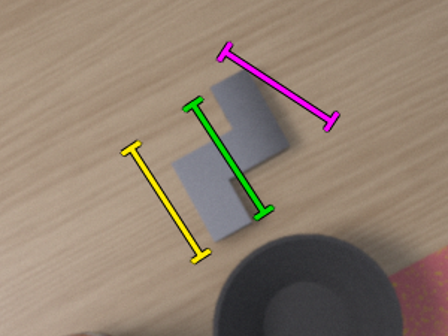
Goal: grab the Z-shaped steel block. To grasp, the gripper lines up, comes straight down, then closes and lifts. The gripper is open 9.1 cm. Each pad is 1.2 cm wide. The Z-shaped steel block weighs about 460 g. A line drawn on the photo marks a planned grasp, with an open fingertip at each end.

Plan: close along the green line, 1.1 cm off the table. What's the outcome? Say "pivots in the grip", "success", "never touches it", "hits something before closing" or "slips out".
success
